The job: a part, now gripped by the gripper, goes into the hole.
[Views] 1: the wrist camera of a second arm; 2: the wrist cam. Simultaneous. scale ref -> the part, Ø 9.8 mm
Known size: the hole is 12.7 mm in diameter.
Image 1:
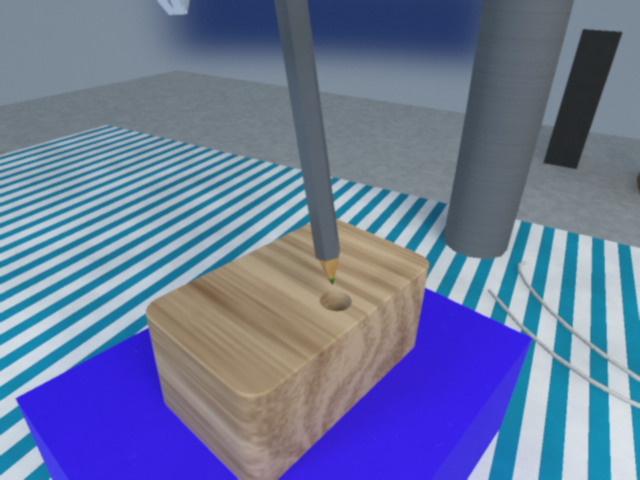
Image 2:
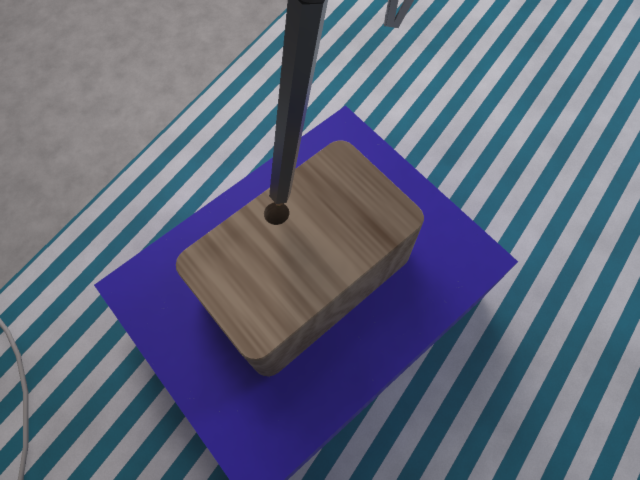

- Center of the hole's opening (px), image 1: (335, 300)
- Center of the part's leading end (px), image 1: (332, 283)
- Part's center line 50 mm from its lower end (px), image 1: (313, 157)
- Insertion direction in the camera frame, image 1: [-0.03, 0.86, 0.50]
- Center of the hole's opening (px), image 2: (276, 213)
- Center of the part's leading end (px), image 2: (278, 205)
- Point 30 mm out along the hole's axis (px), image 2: (269, 182)
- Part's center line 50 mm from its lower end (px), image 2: (285, 155)
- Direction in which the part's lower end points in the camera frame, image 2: [-0.14, 0.32, 0.94]
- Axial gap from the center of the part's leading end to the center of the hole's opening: 8.3 mm
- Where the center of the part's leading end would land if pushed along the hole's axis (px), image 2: (280, 213)
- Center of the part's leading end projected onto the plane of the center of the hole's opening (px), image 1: (331, 301)
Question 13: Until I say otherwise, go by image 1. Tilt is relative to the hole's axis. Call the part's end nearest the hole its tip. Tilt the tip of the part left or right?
Left
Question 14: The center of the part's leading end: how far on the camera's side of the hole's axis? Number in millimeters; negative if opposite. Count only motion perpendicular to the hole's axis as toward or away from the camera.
+0.2
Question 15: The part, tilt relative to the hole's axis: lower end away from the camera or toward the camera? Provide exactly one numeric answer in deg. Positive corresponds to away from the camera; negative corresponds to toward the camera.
-3
